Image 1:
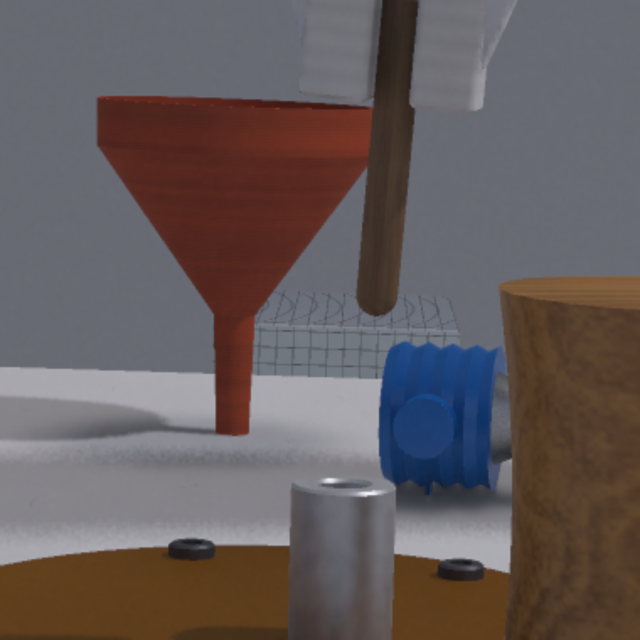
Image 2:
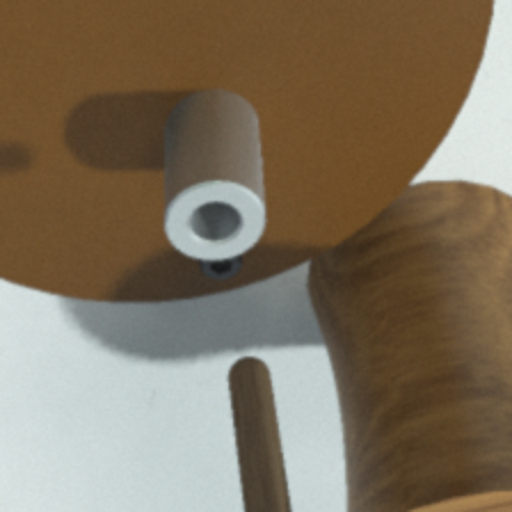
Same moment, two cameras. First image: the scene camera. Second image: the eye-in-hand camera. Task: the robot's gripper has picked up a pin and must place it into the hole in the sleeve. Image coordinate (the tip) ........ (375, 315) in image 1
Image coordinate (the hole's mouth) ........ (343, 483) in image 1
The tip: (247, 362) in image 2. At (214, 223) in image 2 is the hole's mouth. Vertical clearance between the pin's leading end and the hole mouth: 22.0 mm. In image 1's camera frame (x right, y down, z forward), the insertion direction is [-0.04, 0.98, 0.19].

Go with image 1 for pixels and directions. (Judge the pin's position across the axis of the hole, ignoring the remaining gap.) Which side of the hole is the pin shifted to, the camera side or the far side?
The camera side, 4 mm.
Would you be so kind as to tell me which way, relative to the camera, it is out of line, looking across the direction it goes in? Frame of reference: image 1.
Toward the camera
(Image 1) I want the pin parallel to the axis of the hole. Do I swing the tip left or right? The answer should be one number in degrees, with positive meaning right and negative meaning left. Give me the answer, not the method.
4
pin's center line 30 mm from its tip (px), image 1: (397, 72)
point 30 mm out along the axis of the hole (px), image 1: (350, 247)
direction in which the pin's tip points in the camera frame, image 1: [-0.11, 0.97, 0.21]
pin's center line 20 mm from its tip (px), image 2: (265, 494)
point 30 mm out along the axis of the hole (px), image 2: (220, 391)
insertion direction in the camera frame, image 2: [0.07, -0.77, 0.63]
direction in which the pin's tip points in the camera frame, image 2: [0.00, -0.79, 0.61]
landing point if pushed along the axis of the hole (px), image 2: (240, 243)
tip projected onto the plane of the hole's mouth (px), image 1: (370, 489)
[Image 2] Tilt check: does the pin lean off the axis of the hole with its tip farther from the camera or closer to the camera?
closer
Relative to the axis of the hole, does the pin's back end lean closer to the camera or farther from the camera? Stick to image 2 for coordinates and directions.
farther
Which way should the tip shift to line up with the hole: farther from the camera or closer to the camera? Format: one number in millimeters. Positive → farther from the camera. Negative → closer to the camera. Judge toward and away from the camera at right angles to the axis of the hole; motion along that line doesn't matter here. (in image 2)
-4
